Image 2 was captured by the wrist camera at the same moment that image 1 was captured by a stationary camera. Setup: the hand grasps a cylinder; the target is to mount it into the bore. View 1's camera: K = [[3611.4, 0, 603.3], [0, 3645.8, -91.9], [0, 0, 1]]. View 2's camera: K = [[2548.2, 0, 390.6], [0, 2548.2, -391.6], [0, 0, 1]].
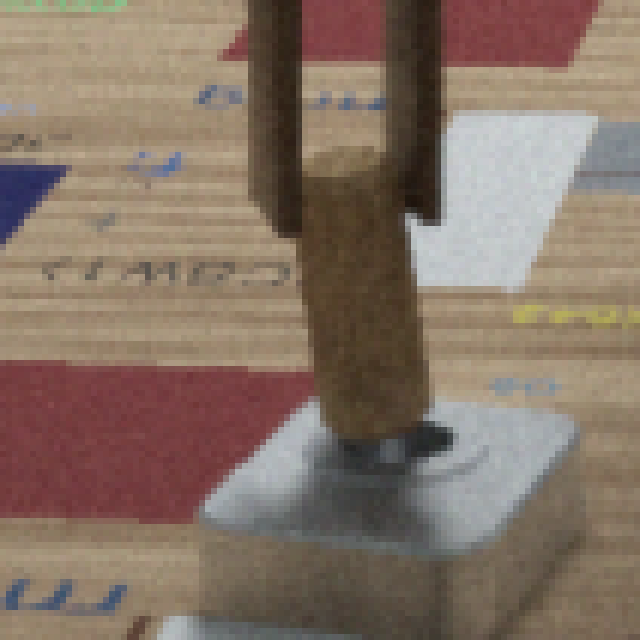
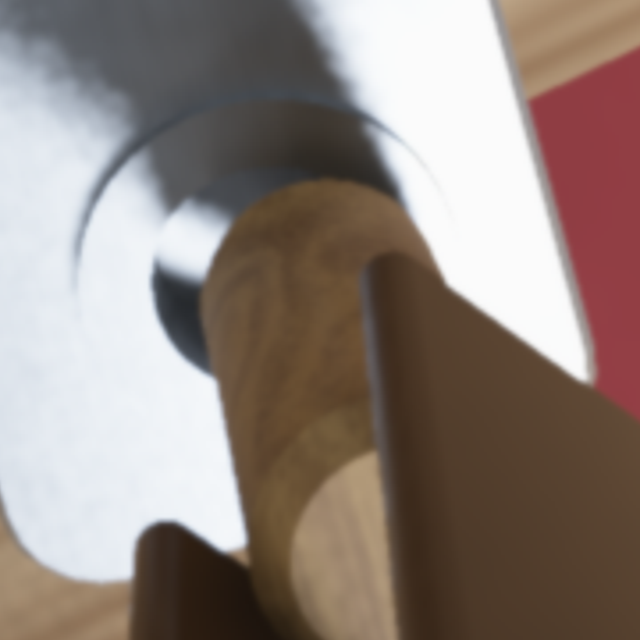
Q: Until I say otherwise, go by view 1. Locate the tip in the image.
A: (378, 424)
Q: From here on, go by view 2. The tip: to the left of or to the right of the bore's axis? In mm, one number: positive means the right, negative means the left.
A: 3.1
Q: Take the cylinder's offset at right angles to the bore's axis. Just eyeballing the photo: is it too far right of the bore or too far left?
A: It's too far right.
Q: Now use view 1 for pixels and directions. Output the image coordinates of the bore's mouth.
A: (397, 440)
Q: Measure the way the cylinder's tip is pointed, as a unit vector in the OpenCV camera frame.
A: [0.11, 0.95, 0.28]
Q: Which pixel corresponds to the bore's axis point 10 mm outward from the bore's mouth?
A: (395, 371)
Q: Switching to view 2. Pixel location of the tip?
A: (318, 287)
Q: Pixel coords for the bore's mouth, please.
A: (270, 280)
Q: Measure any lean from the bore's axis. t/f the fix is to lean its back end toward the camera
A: false
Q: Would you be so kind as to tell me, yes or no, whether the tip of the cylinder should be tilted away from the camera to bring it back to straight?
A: No
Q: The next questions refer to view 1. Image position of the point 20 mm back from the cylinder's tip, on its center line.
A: (359, 289)
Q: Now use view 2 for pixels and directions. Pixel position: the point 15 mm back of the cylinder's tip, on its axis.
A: (347, 375)
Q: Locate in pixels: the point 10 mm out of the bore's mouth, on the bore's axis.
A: (276, 349)
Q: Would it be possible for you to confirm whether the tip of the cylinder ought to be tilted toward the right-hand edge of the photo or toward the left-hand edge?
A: It ought to be tilted toward the right-hand edge.
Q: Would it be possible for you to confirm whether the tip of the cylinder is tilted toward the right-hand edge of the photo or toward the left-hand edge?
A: It is tilted toward the left-hand edge.
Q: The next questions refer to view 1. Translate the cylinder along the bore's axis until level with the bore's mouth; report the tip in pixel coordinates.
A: (378, 436)
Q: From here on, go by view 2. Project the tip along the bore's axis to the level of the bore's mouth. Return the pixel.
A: (317, 275)
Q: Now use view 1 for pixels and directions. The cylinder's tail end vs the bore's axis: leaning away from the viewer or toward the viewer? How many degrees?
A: toward, 2°
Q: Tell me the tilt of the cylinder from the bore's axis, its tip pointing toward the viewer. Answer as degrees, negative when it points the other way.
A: -2
